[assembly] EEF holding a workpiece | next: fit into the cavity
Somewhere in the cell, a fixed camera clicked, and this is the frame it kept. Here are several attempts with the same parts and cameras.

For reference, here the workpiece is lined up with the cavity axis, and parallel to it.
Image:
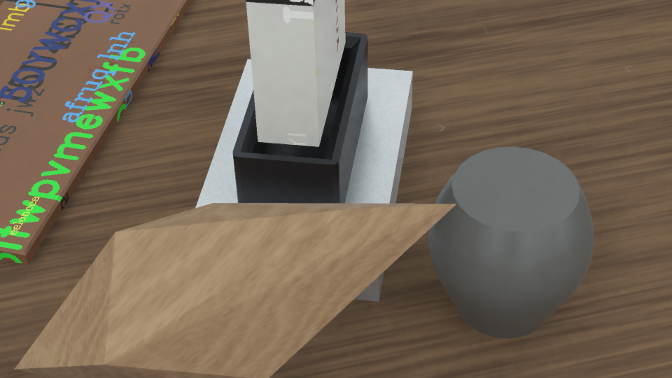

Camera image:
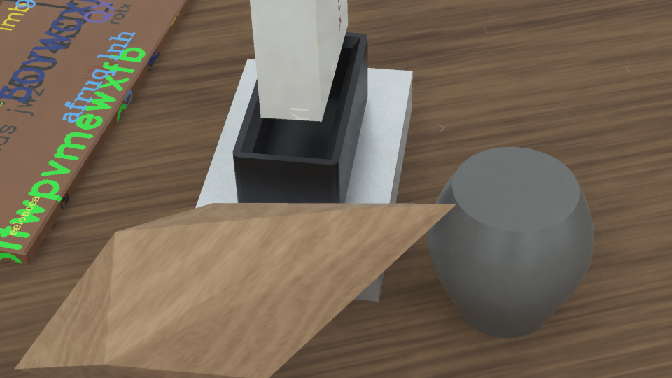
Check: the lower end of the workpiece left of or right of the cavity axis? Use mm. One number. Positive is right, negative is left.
0.9
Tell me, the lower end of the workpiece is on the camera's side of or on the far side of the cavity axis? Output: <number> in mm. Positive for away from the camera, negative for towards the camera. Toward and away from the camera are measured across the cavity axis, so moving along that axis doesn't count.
3.8
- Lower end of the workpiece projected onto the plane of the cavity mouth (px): (307, 81)

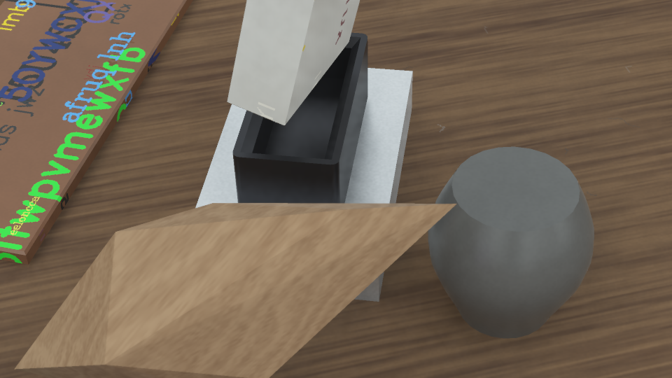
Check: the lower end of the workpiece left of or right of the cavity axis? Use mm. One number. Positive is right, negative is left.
-2.7
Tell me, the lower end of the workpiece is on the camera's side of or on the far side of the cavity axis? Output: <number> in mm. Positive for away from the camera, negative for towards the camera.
-2.1
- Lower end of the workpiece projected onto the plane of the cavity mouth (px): (292, 97)

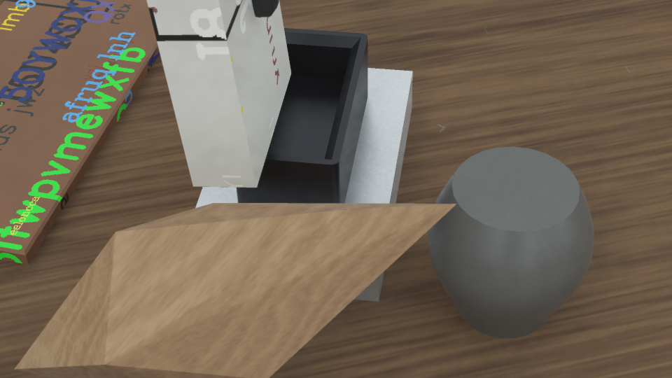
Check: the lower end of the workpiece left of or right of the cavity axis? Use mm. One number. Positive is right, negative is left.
-13.6
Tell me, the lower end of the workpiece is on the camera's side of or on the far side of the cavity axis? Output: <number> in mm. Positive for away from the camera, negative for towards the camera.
-16.5
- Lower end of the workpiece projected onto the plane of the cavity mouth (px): (246, 141)

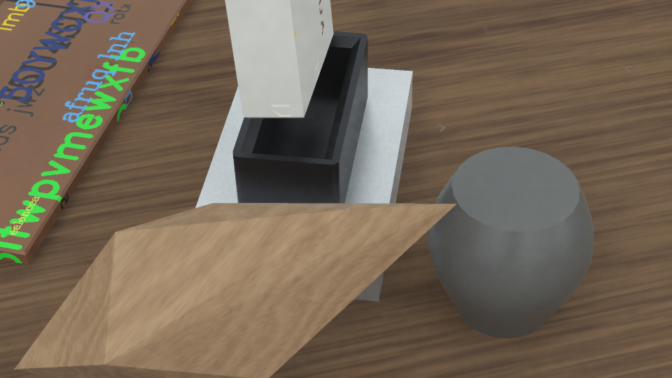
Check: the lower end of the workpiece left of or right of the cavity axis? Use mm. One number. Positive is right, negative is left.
-2.8
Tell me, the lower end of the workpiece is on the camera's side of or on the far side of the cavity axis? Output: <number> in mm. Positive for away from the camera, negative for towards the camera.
1.7
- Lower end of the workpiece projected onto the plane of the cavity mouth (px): (291, 87)

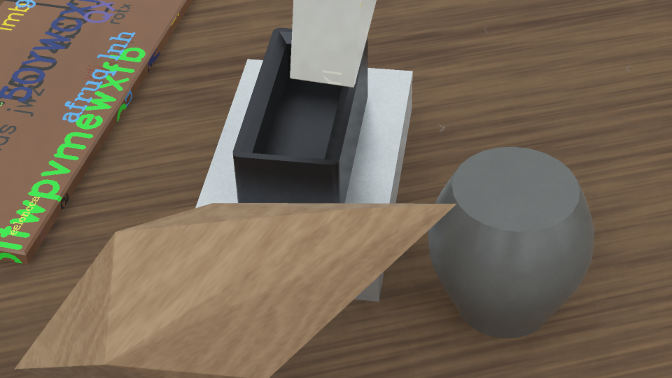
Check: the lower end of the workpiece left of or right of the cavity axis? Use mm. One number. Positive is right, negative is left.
7.8
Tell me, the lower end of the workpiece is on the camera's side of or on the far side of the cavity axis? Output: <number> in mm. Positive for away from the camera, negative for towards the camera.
-0.9
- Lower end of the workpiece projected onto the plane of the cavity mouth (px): (338, 92)

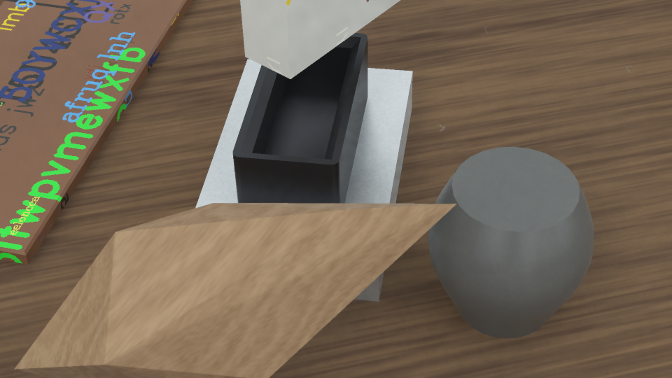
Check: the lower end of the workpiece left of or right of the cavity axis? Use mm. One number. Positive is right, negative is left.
5.4
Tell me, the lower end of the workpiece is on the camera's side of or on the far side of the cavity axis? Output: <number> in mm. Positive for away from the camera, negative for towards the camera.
9.7
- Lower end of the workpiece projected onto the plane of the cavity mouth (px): (326, 65)

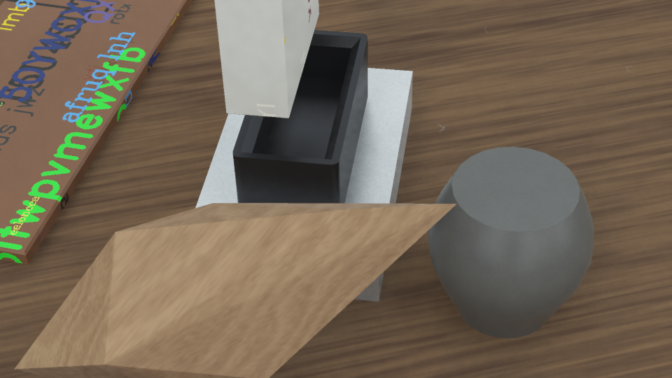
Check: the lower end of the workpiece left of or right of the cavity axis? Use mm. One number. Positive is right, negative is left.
-6.1
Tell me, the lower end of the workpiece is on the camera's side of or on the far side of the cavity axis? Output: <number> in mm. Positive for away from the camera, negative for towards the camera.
-0.8
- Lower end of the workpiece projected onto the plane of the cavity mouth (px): (277, 95)
